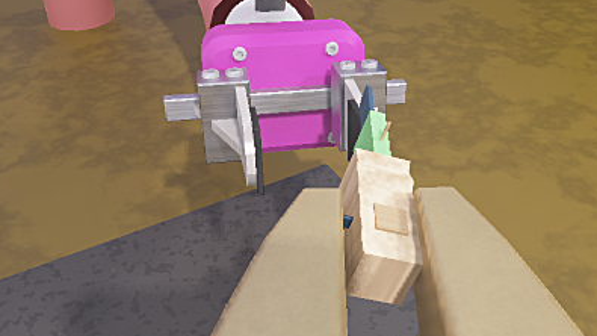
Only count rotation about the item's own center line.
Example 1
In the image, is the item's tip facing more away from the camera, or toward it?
away
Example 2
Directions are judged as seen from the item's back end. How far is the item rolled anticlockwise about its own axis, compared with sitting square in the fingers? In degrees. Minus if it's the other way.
-18
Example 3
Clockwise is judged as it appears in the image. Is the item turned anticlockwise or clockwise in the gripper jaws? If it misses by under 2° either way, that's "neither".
clockwise
